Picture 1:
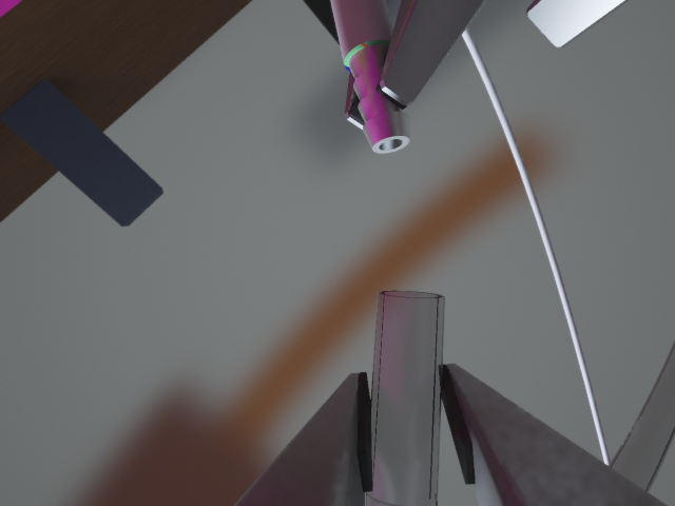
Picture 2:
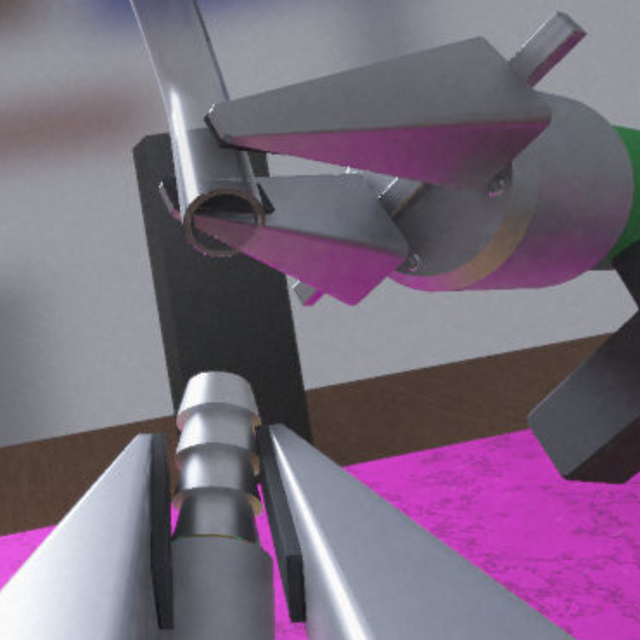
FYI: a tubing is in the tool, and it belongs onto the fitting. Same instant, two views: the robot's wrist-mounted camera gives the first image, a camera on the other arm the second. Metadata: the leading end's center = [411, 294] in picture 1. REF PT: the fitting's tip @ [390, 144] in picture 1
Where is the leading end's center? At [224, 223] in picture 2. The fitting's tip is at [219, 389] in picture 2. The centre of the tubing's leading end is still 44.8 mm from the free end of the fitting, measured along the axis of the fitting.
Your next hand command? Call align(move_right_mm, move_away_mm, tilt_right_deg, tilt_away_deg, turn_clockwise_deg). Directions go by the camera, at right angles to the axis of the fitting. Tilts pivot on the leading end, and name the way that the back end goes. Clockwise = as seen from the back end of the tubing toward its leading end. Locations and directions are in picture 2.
align(-0.3, -4.7, 7, -14, 0)
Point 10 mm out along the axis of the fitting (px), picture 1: [398, 176]
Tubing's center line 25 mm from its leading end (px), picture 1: [406, 389]
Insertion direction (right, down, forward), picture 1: [-0.19, -0.96, 0.20]
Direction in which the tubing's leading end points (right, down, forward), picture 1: [0.08, -0.98, 0.18]
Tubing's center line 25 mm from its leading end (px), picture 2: [212, 168]
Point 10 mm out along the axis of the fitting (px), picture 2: [220, 342]
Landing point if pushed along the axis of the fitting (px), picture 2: [220, 403]
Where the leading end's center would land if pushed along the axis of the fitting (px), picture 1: [377, 144]
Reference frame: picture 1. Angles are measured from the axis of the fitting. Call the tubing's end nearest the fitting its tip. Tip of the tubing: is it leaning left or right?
Right.
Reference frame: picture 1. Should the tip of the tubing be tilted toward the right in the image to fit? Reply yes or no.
no
